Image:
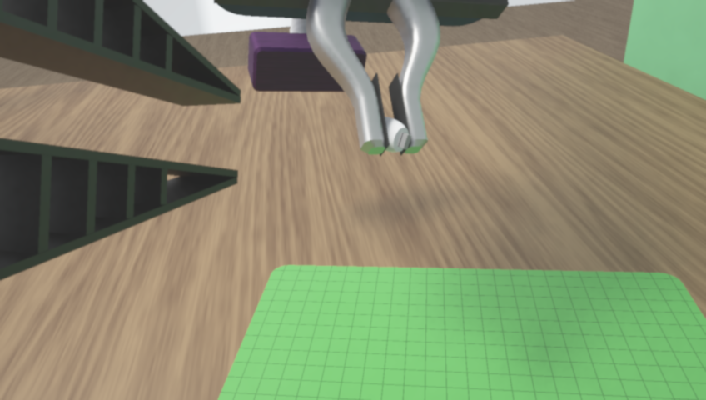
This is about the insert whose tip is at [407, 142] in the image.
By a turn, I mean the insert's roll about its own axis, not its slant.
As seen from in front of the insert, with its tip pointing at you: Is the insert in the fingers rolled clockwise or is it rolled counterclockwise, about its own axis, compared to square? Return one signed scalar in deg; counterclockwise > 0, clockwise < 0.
-16
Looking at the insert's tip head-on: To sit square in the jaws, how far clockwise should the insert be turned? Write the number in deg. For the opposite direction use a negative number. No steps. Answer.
-16
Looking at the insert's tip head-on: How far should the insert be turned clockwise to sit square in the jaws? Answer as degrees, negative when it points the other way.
-16
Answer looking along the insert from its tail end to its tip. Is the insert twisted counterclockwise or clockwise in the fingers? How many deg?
counterclockwise, 16°
